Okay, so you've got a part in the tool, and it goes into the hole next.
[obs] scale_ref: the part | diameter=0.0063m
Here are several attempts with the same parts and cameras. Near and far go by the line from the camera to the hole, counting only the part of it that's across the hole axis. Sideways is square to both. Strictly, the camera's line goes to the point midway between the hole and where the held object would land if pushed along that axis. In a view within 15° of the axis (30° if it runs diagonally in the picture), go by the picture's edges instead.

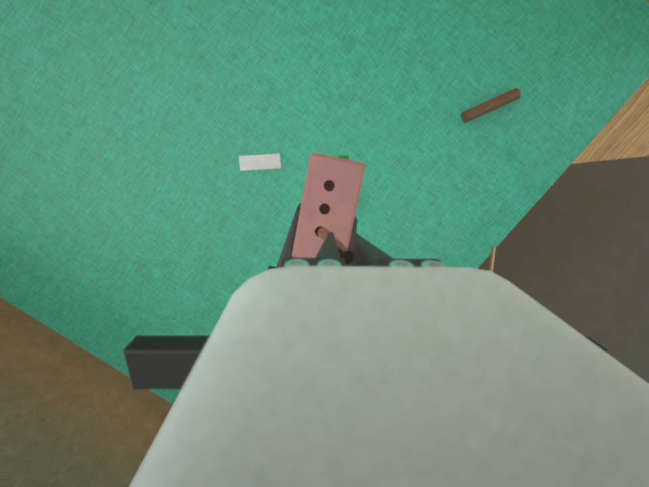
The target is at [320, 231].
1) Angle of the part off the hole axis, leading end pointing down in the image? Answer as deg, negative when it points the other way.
-6
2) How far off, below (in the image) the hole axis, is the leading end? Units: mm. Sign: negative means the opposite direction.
-1.2
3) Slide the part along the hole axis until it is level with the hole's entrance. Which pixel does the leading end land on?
[322, 229]
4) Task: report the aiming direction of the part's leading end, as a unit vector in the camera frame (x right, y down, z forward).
[-0.21, -0.25, 0.95]

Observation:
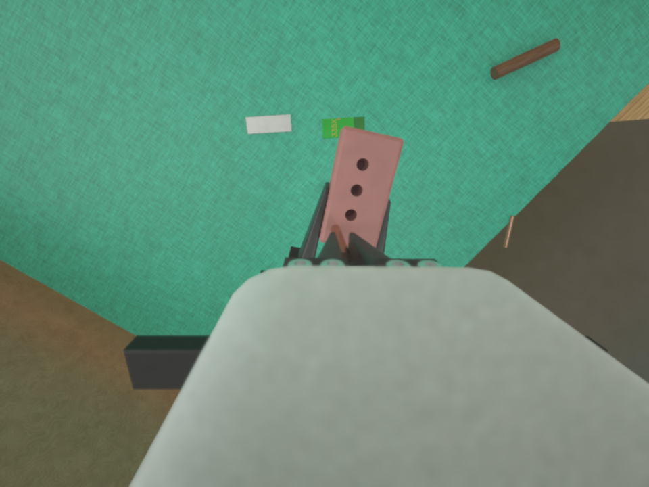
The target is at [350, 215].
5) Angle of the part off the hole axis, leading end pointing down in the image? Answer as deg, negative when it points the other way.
-1
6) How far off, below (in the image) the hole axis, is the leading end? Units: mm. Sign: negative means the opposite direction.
+8.2
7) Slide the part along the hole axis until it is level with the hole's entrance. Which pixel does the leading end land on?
[335, 228]
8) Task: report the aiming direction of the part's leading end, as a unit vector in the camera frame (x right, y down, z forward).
[-0.03, -0.30, 0.95]

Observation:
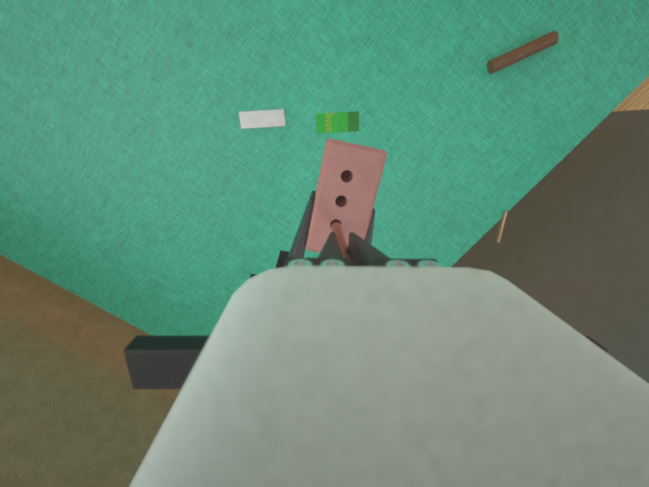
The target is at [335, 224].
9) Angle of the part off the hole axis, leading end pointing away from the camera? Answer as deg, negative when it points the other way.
0
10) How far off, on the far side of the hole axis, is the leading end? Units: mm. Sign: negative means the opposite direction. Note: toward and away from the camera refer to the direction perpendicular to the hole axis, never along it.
0.0
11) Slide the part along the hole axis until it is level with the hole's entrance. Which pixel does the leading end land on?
[335, 224]
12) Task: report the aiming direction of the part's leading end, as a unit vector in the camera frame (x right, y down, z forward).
[-0.02, -0.34, 0.94]

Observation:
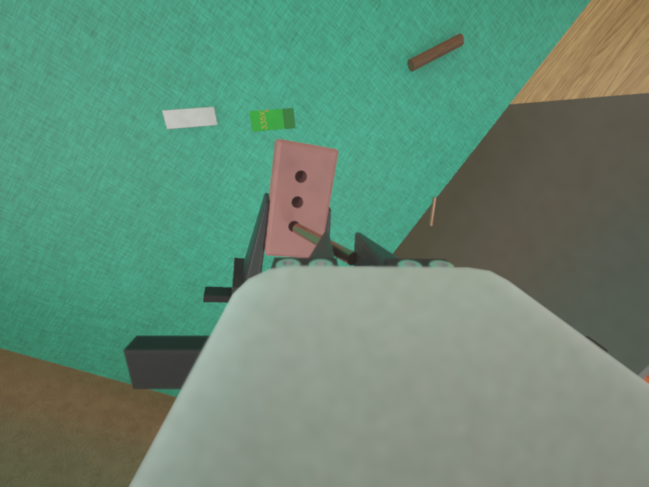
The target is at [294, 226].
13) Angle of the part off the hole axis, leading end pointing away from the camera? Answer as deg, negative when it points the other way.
-9
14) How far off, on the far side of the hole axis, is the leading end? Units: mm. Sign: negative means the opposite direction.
-0.7
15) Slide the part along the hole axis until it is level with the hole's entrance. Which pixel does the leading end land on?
[295, 224]
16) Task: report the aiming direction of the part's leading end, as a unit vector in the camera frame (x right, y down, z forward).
[-0.55, -0.30, 0.78]

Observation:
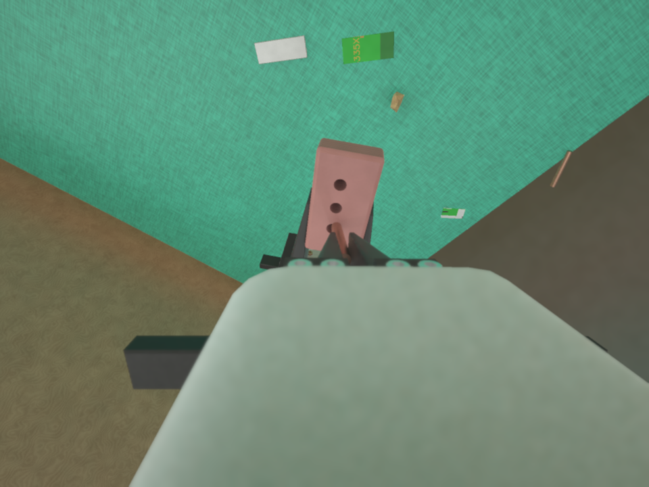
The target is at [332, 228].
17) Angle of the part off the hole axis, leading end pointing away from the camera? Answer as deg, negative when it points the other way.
+19
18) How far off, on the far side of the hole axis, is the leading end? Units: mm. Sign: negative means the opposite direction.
-3.4
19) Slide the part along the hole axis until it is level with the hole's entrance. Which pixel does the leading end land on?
[336, 224]
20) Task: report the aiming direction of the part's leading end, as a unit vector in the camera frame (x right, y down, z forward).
[-0.02, -0.34, 0.94]

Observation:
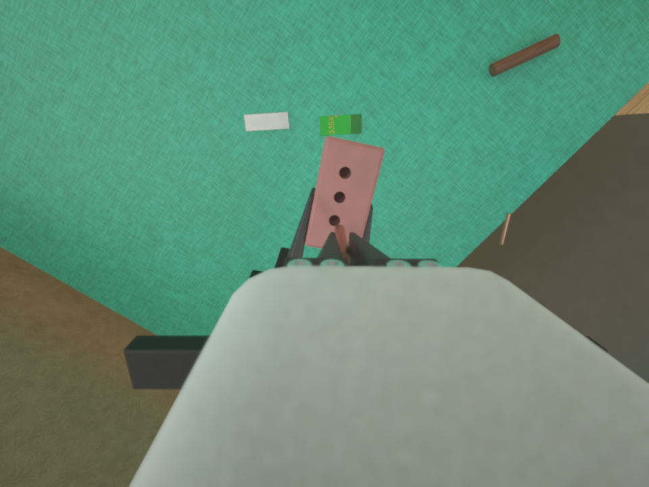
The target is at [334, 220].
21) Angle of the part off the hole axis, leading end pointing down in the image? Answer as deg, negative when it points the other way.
+1
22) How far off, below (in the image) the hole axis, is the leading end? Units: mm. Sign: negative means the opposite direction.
+3.1
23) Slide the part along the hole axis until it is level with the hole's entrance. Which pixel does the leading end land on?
[338, 225]
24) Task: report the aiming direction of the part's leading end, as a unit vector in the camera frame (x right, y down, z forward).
[0.02, -0.30, 0.95]

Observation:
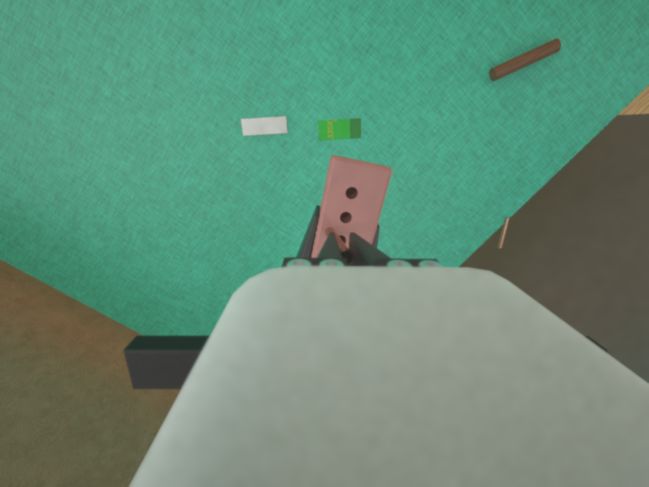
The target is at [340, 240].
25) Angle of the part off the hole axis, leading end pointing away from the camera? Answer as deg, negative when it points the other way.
+4
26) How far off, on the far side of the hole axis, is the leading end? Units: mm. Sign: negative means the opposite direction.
-7.2
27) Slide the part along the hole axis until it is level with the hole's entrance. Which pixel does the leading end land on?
[329, 231]
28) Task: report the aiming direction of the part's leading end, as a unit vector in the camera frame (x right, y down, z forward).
[-0.11, -0.26, 0.96]

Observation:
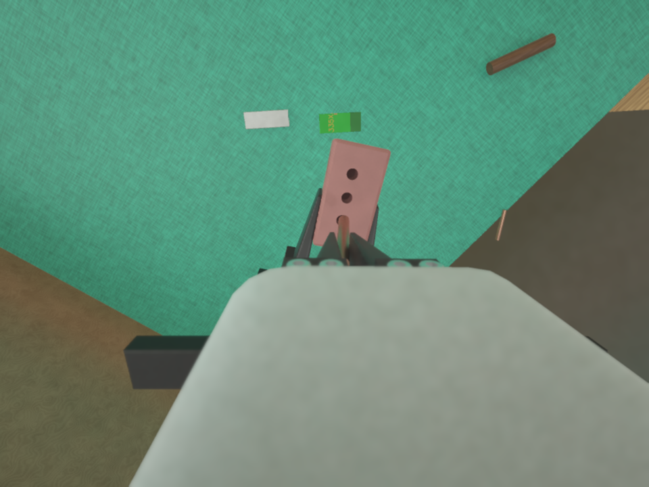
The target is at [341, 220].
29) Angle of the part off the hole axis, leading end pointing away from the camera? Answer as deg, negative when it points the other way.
-5
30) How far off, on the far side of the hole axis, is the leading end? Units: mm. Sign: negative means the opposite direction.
-4.0
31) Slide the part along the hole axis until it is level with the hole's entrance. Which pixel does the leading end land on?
[341, 214]
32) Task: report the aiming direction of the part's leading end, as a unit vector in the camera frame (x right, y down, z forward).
[0.08, -0.45, 0.89]
